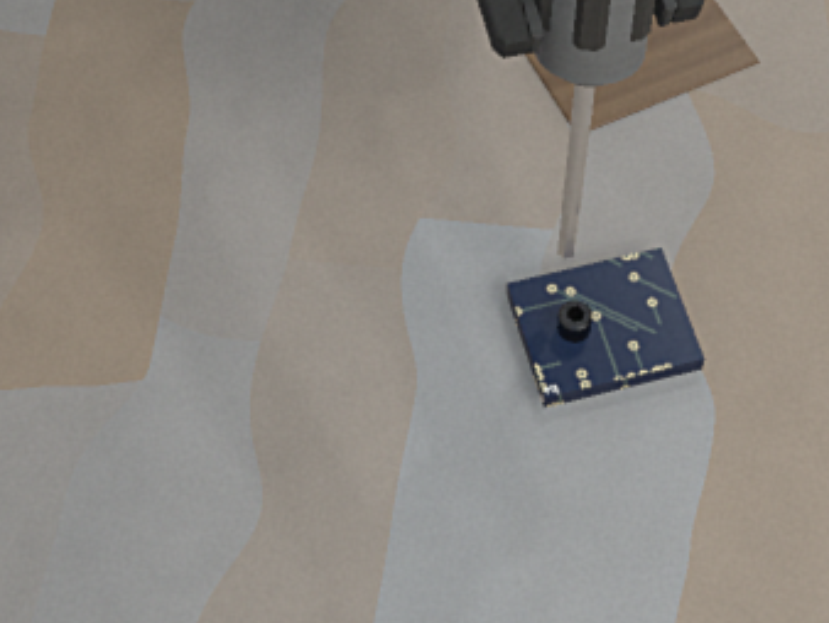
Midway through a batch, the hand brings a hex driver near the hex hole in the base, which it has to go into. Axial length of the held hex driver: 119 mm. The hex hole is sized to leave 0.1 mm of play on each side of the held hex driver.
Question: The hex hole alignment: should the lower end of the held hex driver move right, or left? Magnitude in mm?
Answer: Right, 2.5 mm
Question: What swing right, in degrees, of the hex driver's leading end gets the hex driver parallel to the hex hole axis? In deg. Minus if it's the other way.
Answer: 0.7
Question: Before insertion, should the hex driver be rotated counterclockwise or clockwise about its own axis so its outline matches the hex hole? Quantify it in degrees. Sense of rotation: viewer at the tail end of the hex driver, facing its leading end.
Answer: Unclear from this view: somewhere between 4.0° clockwise and 32.0° counterclockwise. A closer look or another angle would help.
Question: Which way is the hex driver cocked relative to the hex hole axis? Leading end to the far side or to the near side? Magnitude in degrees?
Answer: Near side, 11.5°
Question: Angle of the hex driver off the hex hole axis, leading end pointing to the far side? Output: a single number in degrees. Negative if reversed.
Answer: -11.5
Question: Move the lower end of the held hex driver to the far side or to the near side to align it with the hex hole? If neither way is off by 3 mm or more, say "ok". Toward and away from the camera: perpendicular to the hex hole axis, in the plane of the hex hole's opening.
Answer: Near side
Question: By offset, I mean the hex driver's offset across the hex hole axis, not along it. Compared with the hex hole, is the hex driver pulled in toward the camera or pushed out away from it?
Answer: Pushed out
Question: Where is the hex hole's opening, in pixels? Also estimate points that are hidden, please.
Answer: [575, 314]
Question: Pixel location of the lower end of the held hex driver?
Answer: [566, 252]
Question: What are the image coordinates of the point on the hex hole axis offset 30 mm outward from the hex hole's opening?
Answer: [586, 212]
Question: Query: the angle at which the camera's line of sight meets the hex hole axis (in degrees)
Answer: 30.3°
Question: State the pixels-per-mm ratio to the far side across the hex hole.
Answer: 5.3
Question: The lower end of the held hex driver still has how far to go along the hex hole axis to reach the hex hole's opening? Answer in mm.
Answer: 7.1 mm
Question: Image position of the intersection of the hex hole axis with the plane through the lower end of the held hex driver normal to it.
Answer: [577, 291]
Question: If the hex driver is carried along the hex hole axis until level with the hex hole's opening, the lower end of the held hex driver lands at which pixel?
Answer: [563, 275]
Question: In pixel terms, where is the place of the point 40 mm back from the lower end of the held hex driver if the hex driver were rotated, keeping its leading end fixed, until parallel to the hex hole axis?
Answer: [579, 105]
